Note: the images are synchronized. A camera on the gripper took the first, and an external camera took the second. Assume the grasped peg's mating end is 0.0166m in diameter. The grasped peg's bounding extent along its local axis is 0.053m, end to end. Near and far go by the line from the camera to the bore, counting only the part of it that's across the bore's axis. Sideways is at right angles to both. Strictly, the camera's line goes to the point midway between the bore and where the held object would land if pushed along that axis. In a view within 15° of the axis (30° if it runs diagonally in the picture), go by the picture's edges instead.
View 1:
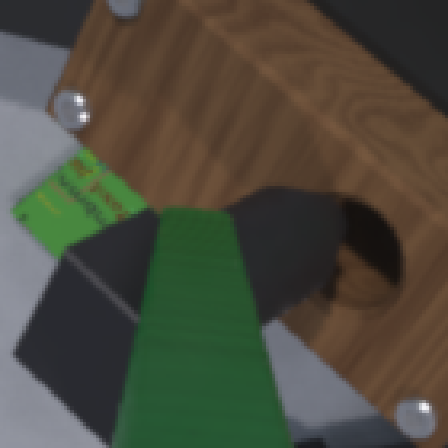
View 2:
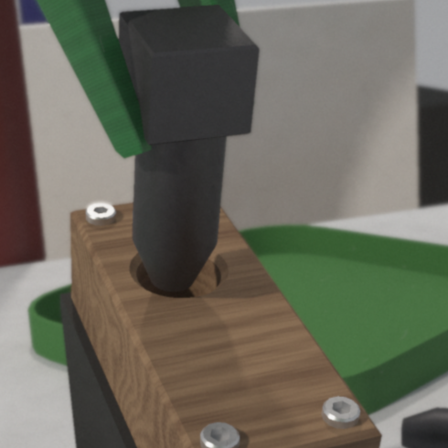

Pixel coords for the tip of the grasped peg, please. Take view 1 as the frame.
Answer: (320, 220)
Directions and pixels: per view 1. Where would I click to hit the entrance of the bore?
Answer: (344, 258)
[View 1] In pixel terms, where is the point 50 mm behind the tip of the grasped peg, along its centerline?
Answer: (106, 348)
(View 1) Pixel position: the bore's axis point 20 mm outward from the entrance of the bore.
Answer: (274, 305)
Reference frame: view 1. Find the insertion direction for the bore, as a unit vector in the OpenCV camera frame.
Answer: [0.53, -0.38, 0.76]
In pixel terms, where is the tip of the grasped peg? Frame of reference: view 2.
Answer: (172, 278)
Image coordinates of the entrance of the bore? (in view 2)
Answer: (179, 268)
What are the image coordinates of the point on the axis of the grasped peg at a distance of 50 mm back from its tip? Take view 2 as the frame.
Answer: (187, 43)
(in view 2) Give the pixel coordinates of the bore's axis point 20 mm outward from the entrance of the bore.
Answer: (183, 184)
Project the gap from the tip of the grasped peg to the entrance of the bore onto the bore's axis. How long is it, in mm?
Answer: 2 mm
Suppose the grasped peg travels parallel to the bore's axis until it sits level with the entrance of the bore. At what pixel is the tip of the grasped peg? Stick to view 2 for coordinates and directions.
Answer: (171, 287)
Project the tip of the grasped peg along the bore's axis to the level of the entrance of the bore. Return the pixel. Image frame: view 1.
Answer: (327, 216)
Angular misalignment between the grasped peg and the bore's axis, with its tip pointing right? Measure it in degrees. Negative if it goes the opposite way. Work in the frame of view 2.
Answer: -0.8
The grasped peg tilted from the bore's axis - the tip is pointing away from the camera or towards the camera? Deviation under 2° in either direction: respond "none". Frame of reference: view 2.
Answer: none
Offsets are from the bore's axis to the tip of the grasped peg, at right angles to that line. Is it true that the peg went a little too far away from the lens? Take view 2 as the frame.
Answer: No
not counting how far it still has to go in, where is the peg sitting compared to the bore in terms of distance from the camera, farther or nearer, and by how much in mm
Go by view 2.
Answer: nearer, 6 mm
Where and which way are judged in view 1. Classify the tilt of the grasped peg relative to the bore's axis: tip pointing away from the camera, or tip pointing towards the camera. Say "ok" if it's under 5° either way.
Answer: ok
